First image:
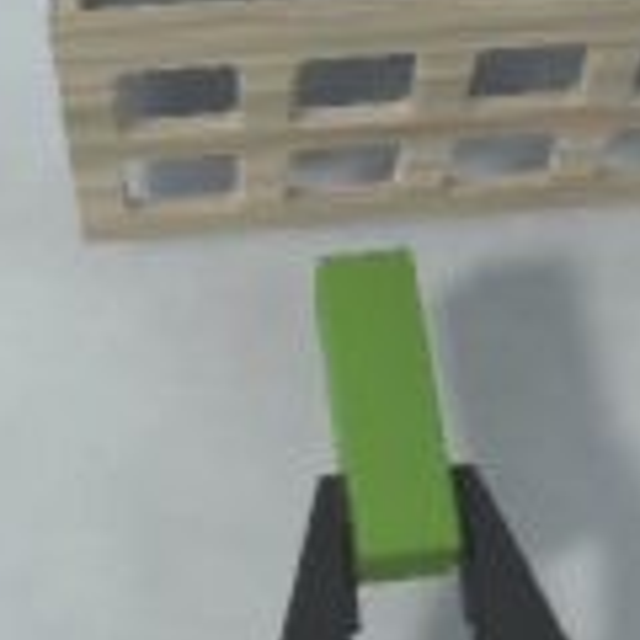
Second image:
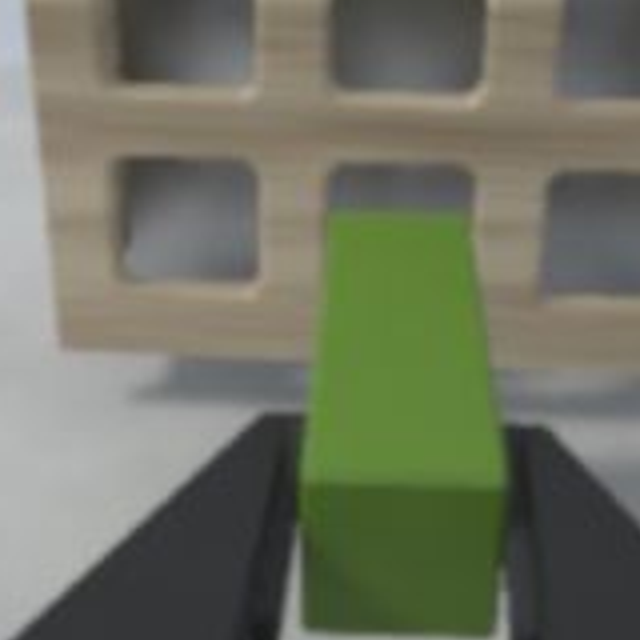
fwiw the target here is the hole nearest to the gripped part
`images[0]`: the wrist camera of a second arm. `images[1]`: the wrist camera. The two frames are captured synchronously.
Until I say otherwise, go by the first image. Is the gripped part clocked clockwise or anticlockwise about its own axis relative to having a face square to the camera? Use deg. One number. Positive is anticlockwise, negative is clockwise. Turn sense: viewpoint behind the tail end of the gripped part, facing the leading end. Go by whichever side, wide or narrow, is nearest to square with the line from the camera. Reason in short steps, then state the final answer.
Across its leading end, its midline runs from (318, 276) to (403, 267)
Square to the camera, that would run from (318, 278) to (403, 265)
So it's rolled about 8° clockwise
=> -8
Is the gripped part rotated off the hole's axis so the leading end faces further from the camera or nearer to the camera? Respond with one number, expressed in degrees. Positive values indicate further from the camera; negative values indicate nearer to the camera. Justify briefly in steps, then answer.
If it were straight, the gripped part would be seen about 66° from end-on
It's seen about 64° from end-on
Its tail end leans 66 - 64 = 2° nearer to the camera, so its leading end points further from the camera
=> +2
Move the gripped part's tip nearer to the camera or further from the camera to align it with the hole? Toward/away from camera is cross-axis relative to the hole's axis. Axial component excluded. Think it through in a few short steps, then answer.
The first image: leading end at (360, 272), hole at (344, 175)
The second image: leading end at (398, 273), hole at (400, 235)
Let g be the gap along the axis, d the offset away from the first image's camera, and s the offset to the right in the first image
s ≈ 0.7 mm
In the first image it looks 18.7 mm out along the axis: 0.89 g + 0.46 d = 18.7
In the second image it looks 5.0 mm out along the axis: 0.44 g + 0.89 d - 0.12 s = 5.0
Solving: g = 24.3 mm, d = -6.3 mm
=> further
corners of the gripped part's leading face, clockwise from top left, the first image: (320, 256), (407, 247), (399, 287), (316, 295)
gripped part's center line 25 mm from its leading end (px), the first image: (380, 391)
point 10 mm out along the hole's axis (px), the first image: (350, 219)
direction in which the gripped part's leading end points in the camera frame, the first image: [-0.12, -0.88, 0.45]
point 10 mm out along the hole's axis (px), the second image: (399, 265)
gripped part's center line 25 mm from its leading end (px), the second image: (399, 368)
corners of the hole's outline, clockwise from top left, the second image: (327, 165), (478, 170), (469, 302), (326, 297)
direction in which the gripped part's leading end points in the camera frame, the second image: [0.02, -0.41, 0.91]
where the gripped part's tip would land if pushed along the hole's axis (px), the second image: (401, 198)
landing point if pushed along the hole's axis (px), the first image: (346, 160)
